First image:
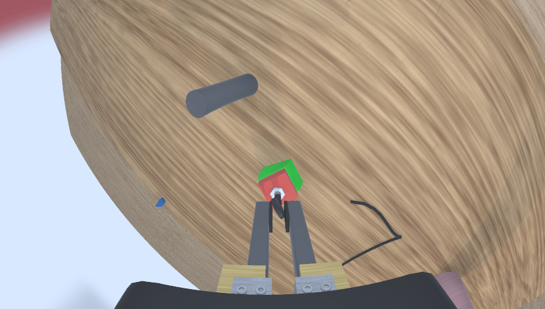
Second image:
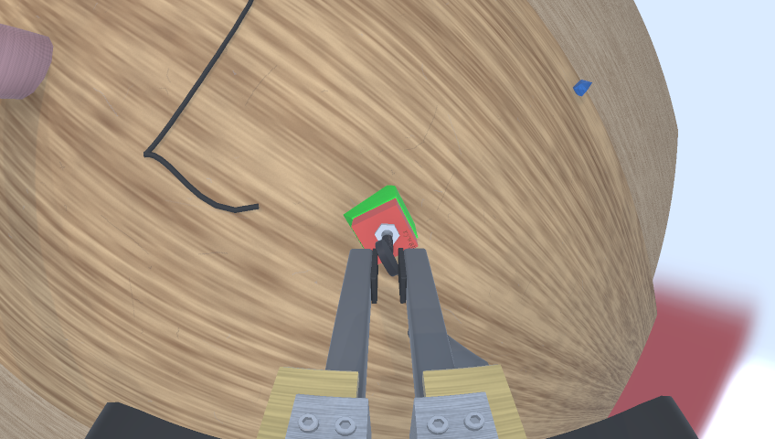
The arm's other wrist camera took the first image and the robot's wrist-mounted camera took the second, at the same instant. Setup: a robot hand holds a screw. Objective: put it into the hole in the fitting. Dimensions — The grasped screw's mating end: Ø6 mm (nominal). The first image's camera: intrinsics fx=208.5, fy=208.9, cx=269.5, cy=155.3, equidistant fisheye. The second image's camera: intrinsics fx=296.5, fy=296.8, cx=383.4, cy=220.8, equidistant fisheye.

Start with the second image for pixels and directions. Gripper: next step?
It's lined up and straight, so push it straight in.
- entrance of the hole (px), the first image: [277, 194]
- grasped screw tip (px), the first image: [277, 196]
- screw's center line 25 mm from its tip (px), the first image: [278, 211]
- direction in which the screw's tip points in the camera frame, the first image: [0.01, -0.27, 0.96]
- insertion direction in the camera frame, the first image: [0.01, -0.27, 0.96]
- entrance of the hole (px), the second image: [387, 235]
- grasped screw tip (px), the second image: [387, 239]
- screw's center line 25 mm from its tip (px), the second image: [387, 263]
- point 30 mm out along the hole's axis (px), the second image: [387, 263]
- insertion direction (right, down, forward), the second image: [0.00, -0.38, 0.92]
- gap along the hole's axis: 5 mm
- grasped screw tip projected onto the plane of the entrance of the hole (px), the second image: [387, 235]
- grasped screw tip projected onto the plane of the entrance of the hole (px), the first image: [277, 194]
